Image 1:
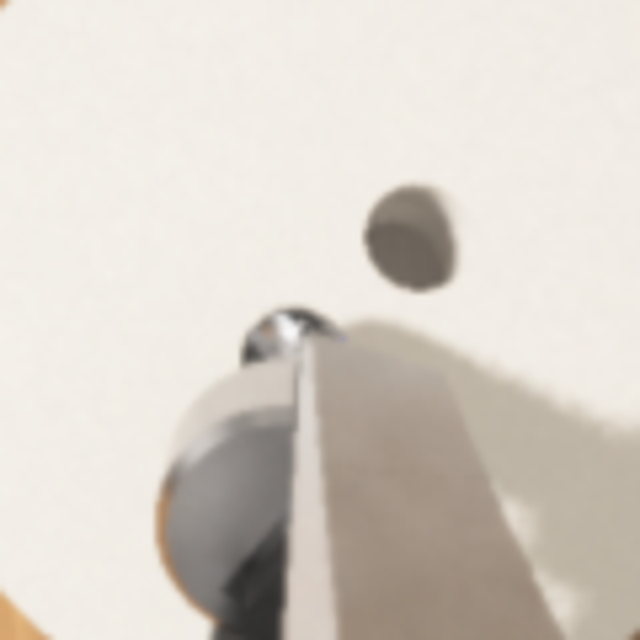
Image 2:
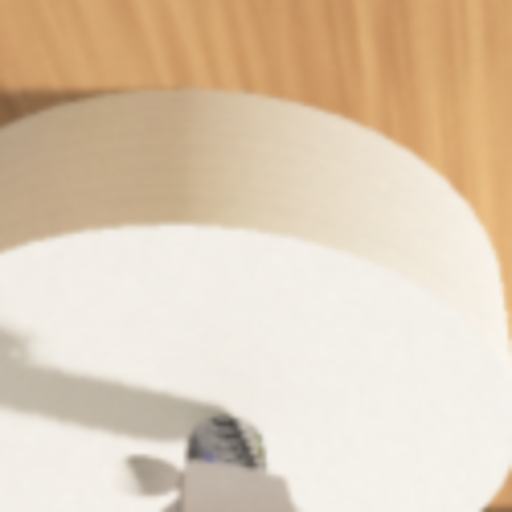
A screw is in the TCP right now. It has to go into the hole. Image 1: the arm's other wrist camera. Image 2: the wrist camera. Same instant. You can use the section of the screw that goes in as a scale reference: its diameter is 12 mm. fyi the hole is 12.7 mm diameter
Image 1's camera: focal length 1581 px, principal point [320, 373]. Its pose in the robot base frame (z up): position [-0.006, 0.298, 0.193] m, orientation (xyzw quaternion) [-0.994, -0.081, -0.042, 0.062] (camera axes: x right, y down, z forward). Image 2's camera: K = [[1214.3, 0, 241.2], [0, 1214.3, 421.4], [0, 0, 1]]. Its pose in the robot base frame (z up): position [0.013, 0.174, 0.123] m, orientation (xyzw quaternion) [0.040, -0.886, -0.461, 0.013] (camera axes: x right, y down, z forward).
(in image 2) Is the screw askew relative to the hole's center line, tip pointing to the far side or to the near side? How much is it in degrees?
far side, 29°

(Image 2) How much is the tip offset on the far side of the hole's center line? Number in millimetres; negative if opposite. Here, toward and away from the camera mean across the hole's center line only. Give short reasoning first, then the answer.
Image 2: tip at [225, 449], hole at [143, 477]
Image 1: tip at [295, 353], hole at [419, 237]
Let g be the gap along the axis, d the offset away from image 2's camera, and s the offset to the right in image 2
s ≈ 12.3 mm
In image 2 it looks -4.9 mm out along the axis: 0.85 g + 0.53 d - 0.02 s = -4.9
In image 1 it looks -18.1 mm out along the axis: 0.25 g + 0.84 d - 0.47 s = -18.1
Solving: g = 4.5 mm, d = -16.0 mm
Answer: -16.0
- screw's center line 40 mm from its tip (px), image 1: [288, 524]
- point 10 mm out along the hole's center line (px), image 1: [433, 218]
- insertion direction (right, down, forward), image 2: [0.01, -0.82, 0.57]
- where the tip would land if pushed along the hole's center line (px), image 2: [225, 423]
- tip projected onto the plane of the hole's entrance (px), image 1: [292, 359]

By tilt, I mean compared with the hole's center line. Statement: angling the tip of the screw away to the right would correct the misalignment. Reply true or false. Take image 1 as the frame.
false

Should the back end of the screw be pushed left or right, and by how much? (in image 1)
Right, 5°
